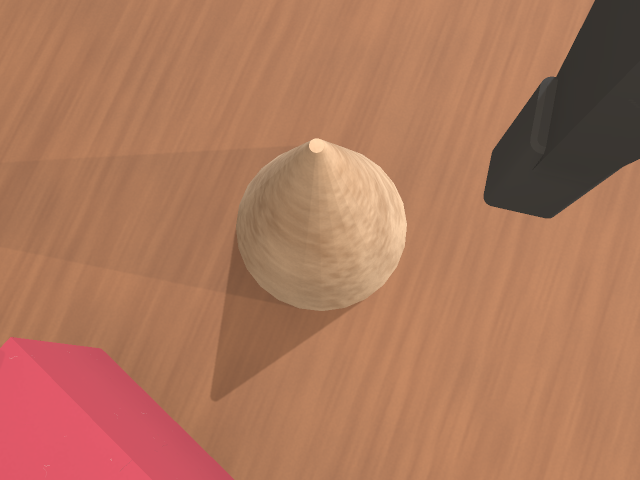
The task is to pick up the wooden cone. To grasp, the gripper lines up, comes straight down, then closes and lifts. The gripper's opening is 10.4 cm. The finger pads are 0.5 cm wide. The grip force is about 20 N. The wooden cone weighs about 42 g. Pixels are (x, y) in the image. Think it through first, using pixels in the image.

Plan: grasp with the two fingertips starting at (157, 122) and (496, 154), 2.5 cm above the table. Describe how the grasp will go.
Way in: clear.
The fingers overlap it by 0.2 cm from their tips.
They meet a corner or a slope.
That's too steep for friction to hold.
Answer: It slips out as the fingers close.
